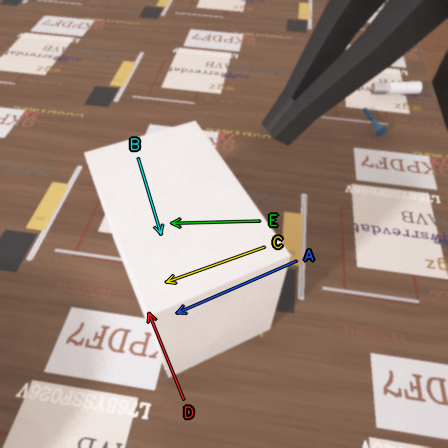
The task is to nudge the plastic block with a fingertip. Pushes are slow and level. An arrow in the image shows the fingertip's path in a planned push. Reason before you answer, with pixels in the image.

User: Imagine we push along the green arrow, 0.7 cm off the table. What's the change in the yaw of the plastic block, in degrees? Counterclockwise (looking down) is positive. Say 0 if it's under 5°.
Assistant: Center of mass: (182, 246)
Path: (259, 221) to (171, 223)
Looking along the push, its line passes 3.9 cm right of the center of mass.
Pushing on the right turns it counterclockwise.
Answer: 25
